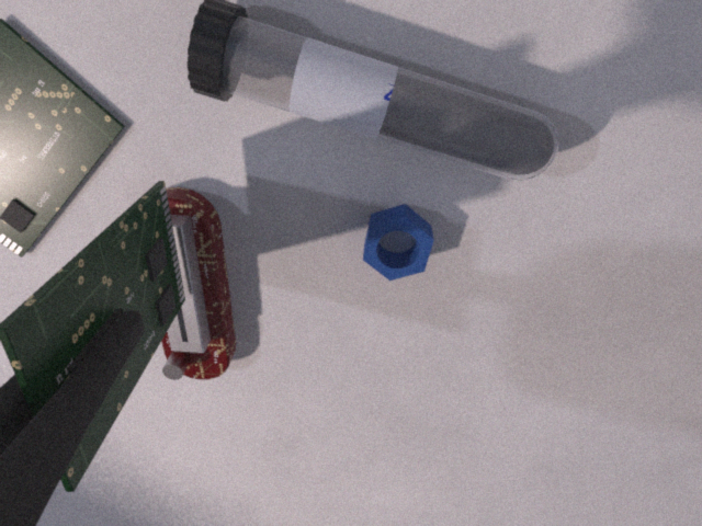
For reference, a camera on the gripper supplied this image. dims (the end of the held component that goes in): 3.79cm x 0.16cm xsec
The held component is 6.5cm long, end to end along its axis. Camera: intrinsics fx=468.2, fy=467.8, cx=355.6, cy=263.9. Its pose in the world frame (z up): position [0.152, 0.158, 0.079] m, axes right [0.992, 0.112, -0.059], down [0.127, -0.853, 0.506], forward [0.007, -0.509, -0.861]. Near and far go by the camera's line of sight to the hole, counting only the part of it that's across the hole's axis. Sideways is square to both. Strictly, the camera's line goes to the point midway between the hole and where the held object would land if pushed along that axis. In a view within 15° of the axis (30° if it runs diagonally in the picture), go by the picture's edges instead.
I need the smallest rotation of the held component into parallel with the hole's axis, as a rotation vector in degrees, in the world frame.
[1, -3, 0]
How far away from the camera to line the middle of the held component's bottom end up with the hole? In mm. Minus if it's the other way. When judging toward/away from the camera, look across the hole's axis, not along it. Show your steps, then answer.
Tip at [173, 244], hole at [175, 294]
Gap along the axis ≈ 1.5 mm
Pushed straight in, it lands at [175, 241]
Its miss has a component of 43.6 px towards the camera
Scale that way ≈ 2.67 px/mm
Offset = 43.6 / 2.67 = 16.3 mm
Final answer: 16.3
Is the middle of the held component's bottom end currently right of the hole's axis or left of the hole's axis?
Left
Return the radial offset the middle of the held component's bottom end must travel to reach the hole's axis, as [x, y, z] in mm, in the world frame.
[-1.4, -18.7, 0.0]
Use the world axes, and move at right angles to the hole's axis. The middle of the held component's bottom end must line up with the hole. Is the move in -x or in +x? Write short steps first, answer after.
Move right ≈ 9.2 mm, along [0.83, -0.56, 0.00]
Move away from the camera ≈ 16.4 mm, along [-0.56, -0.83, 0.00]
x: 9.2 × 0.83 + 16.4 × -0.56 = -1.5 mm
Final answer: -x
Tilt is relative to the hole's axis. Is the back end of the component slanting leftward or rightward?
It slants rightward.
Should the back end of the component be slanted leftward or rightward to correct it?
It should be slanted leftward.
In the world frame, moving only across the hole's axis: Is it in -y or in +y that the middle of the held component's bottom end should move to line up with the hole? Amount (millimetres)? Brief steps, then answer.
Move right ≈ 9.2 mm, along [0.83, -0.56, 0.00]
Move away from the camera ≈ 16.4 mm, along [-0.56, -0.83, 0.00]
y: 9.2 × -0.56 + 16.4 × -0.83 = -18.8 mm
Final answer: -y, 18.8 mm
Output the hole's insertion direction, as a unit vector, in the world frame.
[0.00, 0.00, -1.00]
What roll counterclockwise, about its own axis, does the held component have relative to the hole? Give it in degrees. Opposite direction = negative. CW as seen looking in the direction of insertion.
0
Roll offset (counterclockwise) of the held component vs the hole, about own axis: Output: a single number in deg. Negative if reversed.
0
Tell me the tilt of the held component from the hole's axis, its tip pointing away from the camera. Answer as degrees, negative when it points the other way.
3
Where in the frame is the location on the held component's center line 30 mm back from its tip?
[128, 303]
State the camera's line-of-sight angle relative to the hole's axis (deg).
41 deg
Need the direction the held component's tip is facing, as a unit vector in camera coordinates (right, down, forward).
[0.01, -0.49, 0.87]
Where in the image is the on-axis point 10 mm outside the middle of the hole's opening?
[162, 313]
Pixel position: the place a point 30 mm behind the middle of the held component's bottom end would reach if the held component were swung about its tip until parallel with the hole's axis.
[122, 304]
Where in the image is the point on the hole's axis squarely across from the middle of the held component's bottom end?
[174, 296]
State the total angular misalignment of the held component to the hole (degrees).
3 deg
